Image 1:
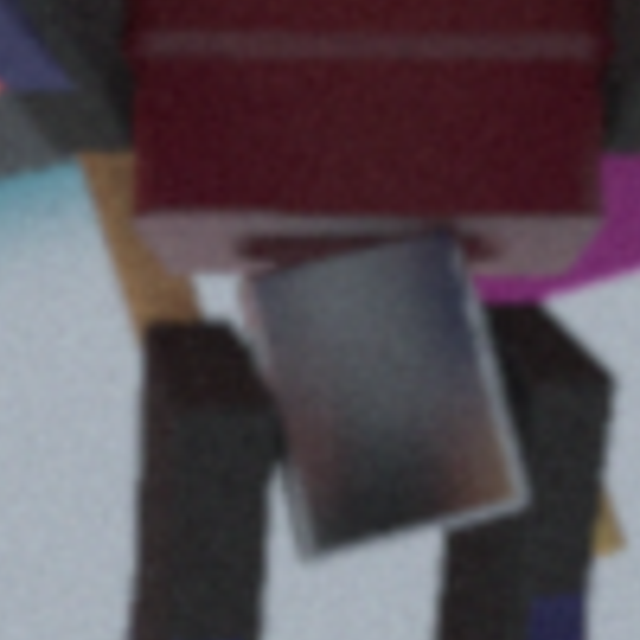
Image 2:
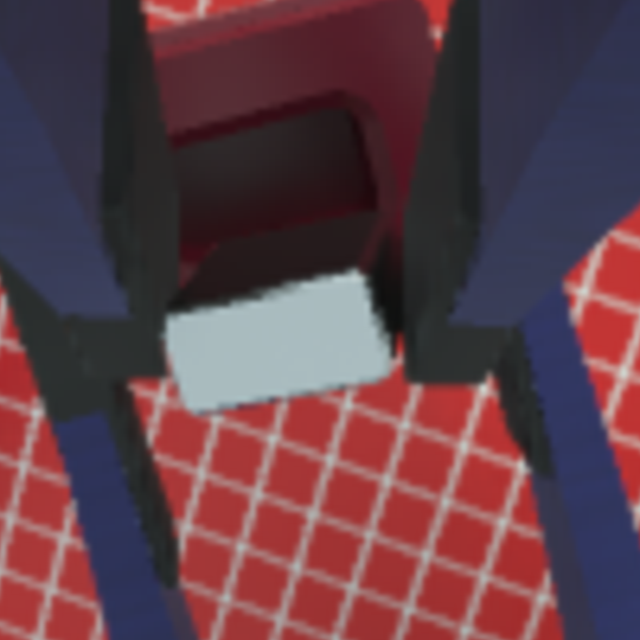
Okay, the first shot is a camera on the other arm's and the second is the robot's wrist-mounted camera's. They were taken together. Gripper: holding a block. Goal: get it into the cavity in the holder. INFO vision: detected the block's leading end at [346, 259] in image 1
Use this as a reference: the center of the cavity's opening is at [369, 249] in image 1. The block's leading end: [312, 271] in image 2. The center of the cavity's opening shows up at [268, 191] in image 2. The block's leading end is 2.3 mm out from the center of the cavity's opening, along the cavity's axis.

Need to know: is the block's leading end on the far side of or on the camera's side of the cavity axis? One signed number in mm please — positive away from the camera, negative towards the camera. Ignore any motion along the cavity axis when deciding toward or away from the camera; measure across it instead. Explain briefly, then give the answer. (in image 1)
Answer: Leading end at [346, 259], cavity at [369, 249]
Gap along the axis ≈ 2.3 mm
Pushed straight in, it lands at [347, 231]
Its miss has a component of 17.7 px towards the camera
Scale that way ≈ 2.18 px/mm
Offset = 17.7 / 2.18 = 8.1 mm
Answer: -8.1
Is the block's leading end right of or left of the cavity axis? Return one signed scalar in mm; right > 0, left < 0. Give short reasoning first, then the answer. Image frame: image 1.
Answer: Leading end at [346, 259], cavity at [369, 249]
Gap along the axis ≈ 2.3 mm
Pushed straight in, it lands at [347, 231]
Its miss has a component of 23.0 px left
Scale that way ≈ 11.7 px/mm
Offset = 23.0 / 11.7 = 2.0 mm
Answer: -2.0
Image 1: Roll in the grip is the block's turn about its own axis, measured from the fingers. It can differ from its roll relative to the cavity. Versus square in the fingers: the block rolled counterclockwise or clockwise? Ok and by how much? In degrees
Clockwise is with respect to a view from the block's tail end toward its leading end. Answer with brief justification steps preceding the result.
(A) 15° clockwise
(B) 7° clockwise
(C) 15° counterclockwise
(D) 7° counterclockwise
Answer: Across its leading end, its midline runs from [242, 285] to [448, 234]
Square in the fingers, that would run from [244, 279] to [443, 240]
So it's rolled about 15° counterclockwise
Answer: C
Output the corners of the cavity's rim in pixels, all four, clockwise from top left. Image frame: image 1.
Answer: [246, 236], [492, 236], [482, 260], [256, 261]
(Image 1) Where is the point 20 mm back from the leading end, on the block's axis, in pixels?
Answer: [407, 499]
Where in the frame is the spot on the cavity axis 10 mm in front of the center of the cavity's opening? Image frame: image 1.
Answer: [369, 363]
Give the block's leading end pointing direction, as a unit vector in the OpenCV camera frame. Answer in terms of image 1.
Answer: [-0.26, -0.94, 0.23]
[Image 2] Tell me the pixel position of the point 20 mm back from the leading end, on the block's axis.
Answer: [279, 336]
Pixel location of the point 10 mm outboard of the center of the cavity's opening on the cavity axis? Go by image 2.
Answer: [277, 209]
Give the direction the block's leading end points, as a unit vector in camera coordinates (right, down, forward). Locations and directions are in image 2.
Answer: [0.07, -0.35, 0.93]
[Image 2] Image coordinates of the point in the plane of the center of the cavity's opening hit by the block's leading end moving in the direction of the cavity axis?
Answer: [310, 266]
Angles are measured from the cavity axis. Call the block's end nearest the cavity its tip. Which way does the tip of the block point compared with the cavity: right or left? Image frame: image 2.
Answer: Right
